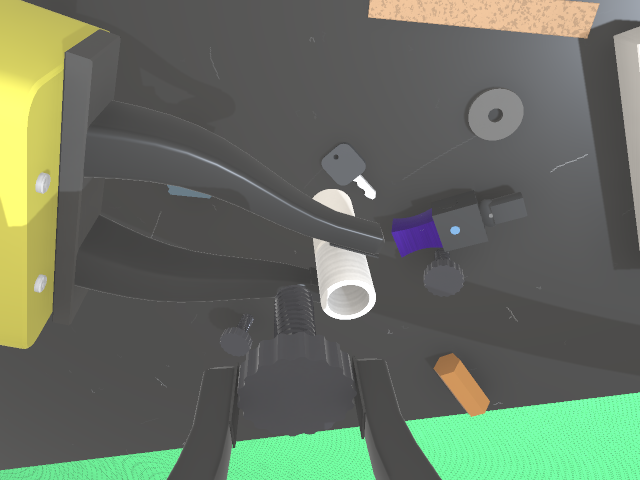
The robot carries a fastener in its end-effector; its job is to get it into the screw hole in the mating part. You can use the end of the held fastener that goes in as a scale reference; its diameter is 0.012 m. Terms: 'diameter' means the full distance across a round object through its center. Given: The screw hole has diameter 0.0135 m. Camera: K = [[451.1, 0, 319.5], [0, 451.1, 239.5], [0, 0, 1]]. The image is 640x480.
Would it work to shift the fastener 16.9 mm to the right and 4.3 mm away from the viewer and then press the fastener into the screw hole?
Not yet. Tilt the fastener's back end 5° away from the viewer, pivoting on its tip. Then make that move, and slide it straight in.
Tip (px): (293, 299)
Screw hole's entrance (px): (348, 300)
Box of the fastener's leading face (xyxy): [275, 284, 312, 313]
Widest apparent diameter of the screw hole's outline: 42 px
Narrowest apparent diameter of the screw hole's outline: 30 px
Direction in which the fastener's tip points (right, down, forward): [-0.07, -0.53, 0.84]

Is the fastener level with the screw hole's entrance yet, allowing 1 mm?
Yes
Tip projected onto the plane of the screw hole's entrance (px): (293, 297)
